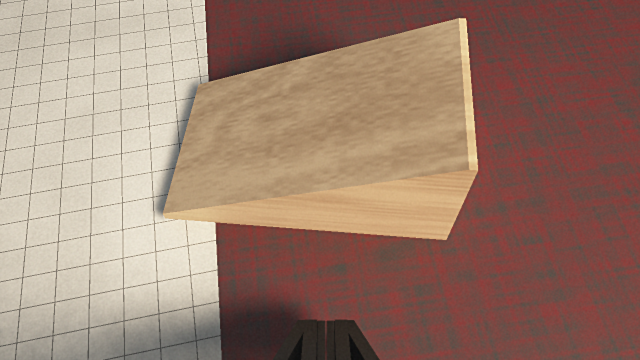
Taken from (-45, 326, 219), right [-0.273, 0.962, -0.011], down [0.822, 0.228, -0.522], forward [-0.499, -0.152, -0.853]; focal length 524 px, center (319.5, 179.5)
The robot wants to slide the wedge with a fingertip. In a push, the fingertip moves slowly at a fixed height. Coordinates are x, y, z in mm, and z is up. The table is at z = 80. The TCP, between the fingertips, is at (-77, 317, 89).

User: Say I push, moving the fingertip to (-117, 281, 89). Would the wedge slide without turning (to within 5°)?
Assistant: No.

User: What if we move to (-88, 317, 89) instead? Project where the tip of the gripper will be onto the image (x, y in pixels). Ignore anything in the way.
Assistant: (337, 298)

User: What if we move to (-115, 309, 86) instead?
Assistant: (333, 206)

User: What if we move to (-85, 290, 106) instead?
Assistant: (223, 254)

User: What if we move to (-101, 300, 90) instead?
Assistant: (289, 235)
